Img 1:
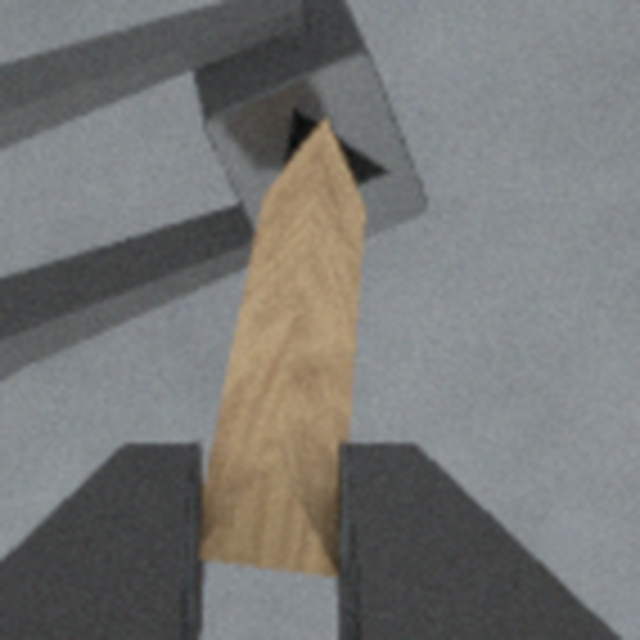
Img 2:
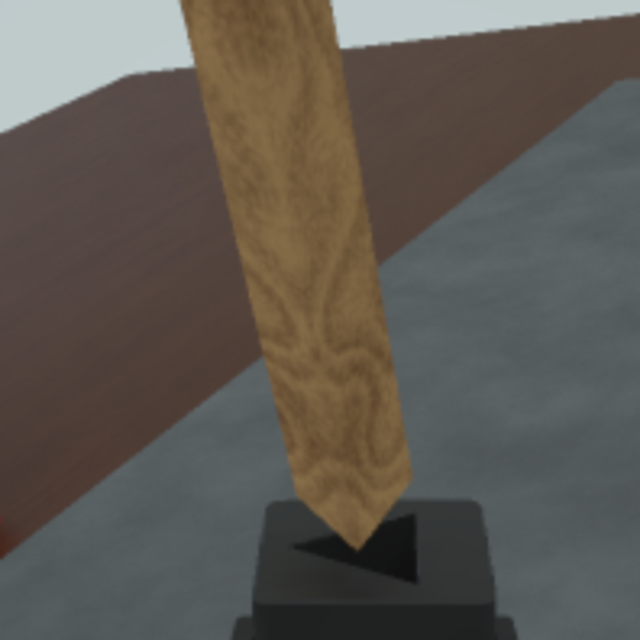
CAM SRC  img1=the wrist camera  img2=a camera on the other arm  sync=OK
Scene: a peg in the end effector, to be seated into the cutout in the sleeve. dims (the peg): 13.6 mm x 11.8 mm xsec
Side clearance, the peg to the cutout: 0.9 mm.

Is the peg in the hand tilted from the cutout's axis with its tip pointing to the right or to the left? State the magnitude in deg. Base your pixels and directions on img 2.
9° right
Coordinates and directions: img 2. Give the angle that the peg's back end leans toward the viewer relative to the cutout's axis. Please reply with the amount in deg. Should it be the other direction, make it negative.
+9
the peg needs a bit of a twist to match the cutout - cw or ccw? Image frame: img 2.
ccw
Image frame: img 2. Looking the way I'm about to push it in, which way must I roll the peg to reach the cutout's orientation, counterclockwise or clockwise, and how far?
Counterclockwise, 29°.
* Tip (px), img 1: (318, 174)
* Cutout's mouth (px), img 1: (320, 168)
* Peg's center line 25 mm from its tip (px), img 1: (306, 257)
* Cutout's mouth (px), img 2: (374, 546)
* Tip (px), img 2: (355, 507)
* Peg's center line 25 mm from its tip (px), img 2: (316, 315)
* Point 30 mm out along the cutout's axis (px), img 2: (373, 296)
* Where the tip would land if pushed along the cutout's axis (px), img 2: (356, 547)
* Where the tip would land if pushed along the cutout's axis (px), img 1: (312, 156)
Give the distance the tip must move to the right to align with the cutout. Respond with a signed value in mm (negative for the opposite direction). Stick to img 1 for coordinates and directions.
+0.5
